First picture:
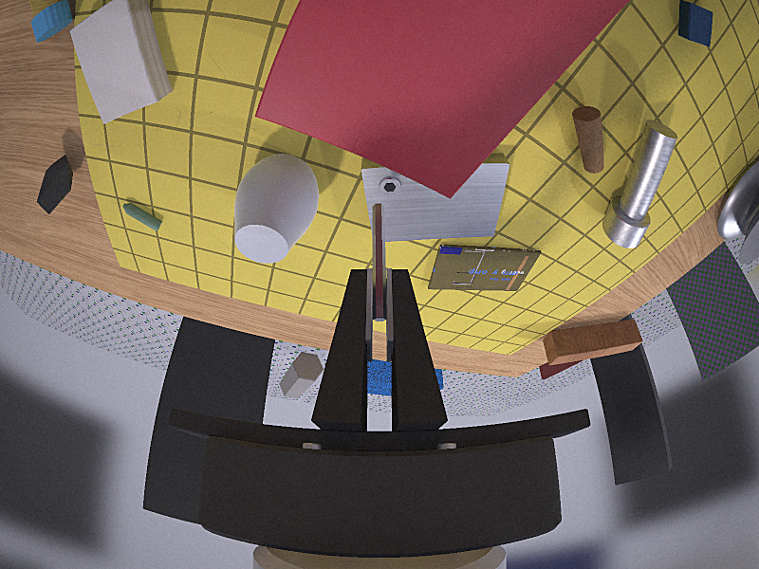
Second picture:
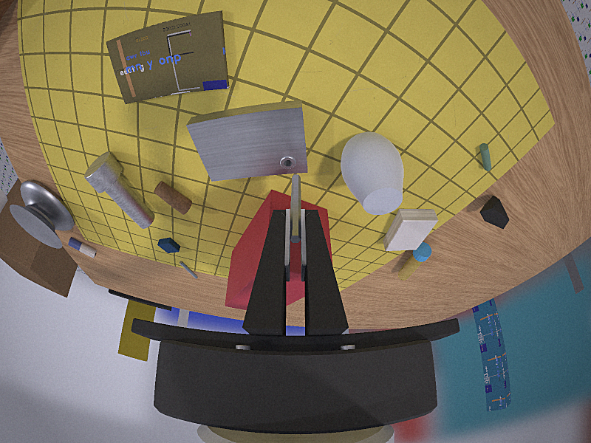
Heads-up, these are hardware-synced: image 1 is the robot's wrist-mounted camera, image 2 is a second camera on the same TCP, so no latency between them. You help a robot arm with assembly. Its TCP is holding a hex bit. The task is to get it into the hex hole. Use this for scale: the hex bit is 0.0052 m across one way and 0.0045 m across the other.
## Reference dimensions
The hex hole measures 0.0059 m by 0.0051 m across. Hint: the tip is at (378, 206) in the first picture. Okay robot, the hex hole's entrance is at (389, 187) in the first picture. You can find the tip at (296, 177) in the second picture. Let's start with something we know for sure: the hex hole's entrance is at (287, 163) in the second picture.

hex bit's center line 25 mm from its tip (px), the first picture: (378, 256)
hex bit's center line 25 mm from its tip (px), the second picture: (295, 202)
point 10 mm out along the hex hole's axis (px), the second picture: (287, 173)
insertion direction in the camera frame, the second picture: [0.00, -0.81, 0.59]
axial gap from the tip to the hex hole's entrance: 14 mm
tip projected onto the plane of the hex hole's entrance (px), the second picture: (296, 162)
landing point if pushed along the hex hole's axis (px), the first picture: (378, 187)
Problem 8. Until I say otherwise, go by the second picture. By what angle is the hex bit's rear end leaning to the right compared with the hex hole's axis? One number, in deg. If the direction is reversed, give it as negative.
-1
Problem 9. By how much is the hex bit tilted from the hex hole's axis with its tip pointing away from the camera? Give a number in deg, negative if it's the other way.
12
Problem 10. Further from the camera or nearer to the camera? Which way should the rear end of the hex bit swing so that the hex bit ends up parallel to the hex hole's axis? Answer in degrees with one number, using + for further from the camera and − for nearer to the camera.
12
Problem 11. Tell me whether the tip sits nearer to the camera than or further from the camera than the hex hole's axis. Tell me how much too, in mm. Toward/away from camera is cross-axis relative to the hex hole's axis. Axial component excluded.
nearer, 1 mm
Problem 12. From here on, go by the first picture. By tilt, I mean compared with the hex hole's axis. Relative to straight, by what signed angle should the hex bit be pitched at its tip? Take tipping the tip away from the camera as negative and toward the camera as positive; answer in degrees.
-12°
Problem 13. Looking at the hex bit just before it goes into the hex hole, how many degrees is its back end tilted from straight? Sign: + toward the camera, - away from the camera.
-12°
